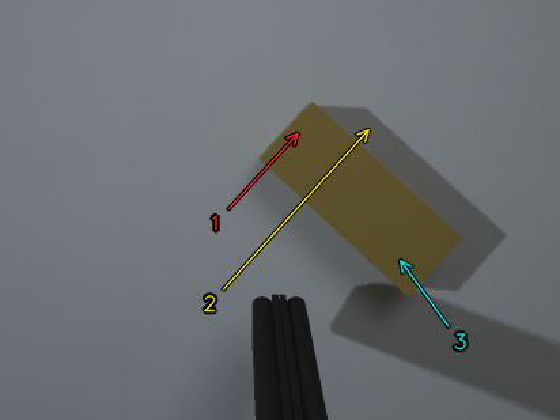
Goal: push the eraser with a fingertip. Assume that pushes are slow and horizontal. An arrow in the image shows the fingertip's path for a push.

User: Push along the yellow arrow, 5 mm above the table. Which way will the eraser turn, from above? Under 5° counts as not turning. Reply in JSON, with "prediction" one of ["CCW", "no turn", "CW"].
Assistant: {"prediction": "CW"}
